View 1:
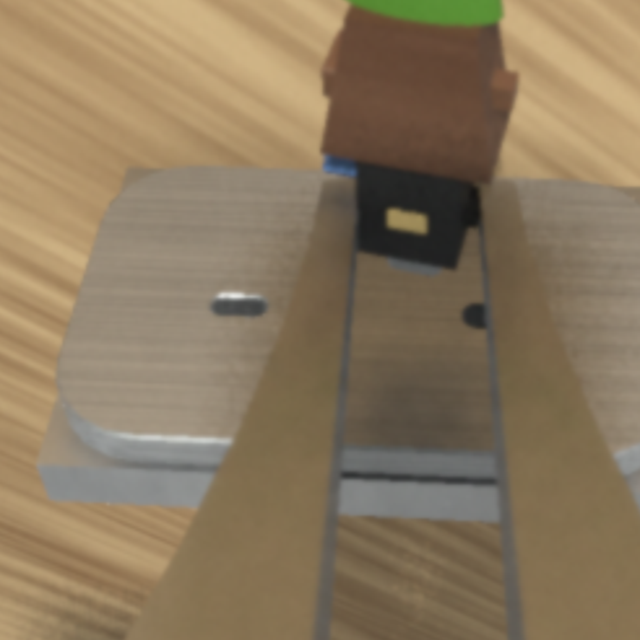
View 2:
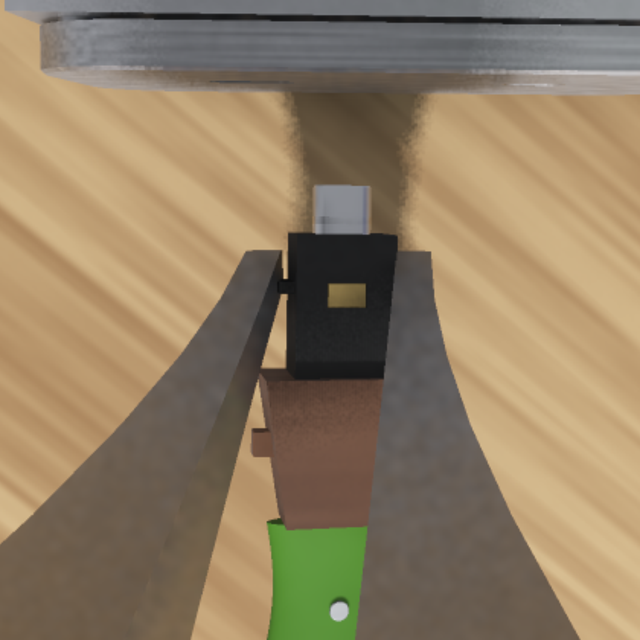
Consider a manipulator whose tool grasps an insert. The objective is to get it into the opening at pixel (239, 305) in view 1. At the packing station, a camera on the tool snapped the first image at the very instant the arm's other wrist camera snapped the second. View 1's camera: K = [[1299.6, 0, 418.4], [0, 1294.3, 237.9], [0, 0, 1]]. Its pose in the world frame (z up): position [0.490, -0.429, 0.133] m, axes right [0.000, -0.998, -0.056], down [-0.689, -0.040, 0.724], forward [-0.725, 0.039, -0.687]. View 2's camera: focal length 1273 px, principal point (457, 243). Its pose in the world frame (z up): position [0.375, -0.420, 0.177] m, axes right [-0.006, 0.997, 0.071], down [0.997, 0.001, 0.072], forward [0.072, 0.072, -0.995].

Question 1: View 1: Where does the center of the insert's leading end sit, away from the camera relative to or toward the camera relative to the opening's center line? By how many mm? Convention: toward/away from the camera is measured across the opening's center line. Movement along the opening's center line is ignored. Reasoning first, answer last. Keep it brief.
View 1: leading end at (415, 264), opening at (239, 305)
View 2: leading end at (342, 185), opening at (533, 84)
Let g be the gap along the axis, d the offset away from view 1's camera, and s the offset to the right in view 1
s ≈ 21.3 mm
In view 1 it looks 1.5 mm out along the axis: 0.66 g + 0.75 d - 0.07 s = 1.5
In view 2 it looks 11.4 mm out along the axis: 1.0 g + 0.05 d = 11.4
Solving: g = 11.7 mm, d = -6.3 mm
Answer: Toward, 6.3 mm

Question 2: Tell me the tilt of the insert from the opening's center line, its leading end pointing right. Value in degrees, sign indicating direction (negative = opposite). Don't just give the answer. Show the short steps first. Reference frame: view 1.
Leading end at (415, 264)
30 mm back along its center line: (418, 68)
If it were straight, that would be at (414, 60)
The difference has a component of 2.8 px right
At about 10.14 px/mm, that's 2.8 / 10.14 = 0.3 mm
Its tail end leans asin(0.3 / 30) = 1° that way, so its leading end points left
Answer: -1

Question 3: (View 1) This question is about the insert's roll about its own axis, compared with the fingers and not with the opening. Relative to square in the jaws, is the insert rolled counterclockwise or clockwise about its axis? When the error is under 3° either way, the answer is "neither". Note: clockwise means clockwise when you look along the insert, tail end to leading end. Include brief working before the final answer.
Across its leading end, its midline runs from (387, 258) to (442, 269)
Square in the fingers, that would run from (386, 263) to (443, 264)
So it's rolled about 14° clockwise
Answer: Clockwise

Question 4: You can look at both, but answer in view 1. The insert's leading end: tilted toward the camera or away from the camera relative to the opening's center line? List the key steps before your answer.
Leading end at (415, 264)
30 mm back along its center line: (418, 68)
If it were straight, that would be at (414, 60)
The difference has a component of 8.6 px toward the camera
At about 6.47 px/mm, that's 8.6 / 6.47 = 1.3 mm
Its tail end leans asin(1.3 / 30) = 2° that way, so its leading end points away from the camera
Answer: Away

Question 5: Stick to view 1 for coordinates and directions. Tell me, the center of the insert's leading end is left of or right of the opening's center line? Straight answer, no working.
Right

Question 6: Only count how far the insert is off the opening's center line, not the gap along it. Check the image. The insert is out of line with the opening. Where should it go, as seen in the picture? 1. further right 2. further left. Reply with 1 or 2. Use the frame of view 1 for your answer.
2
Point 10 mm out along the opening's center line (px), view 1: (230, 250)
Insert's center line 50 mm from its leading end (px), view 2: (335, 621)
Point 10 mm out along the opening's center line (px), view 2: (532, 171)
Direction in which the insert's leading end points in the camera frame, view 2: [0.02, -1.00, -0.03]
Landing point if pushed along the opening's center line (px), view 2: (342, 81)
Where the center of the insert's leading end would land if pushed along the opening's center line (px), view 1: (415, 328)

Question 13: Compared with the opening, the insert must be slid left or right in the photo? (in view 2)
Right

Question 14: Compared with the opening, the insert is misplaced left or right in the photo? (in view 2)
Left
